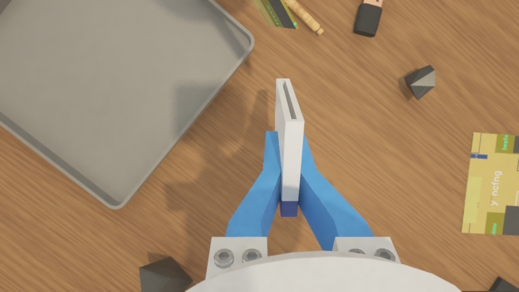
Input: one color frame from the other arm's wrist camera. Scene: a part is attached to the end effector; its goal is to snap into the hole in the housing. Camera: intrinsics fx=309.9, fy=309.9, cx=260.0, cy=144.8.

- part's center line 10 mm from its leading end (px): [266, 3]
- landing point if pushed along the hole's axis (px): [277, 97]
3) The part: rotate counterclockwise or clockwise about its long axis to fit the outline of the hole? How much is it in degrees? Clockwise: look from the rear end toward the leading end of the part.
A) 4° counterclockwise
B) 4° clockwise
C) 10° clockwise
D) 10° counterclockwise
C
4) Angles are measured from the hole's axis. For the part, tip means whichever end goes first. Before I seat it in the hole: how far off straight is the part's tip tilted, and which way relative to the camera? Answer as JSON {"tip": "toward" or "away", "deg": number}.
{"tip": "away", "deg": 4}
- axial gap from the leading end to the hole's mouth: 29.3 mm
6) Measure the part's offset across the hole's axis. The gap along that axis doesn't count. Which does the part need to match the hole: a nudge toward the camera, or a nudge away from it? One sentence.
It needs a nudge away from the camera.
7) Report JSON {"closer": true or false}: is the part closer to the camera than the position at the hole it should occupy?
{"closer": true}
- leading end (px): [280, 26]
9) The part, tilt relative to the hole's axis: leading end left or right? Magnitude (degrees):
33° right
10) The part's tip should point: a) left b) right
a
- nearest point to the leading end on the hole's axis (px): [291, 26]
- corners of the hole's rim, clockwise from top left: [281, 80], [285, 80], [296, 118], [291, 118]
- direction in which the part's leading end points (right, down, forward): [0.54, 0.74, 0.39]
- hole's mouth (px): [287, 96]
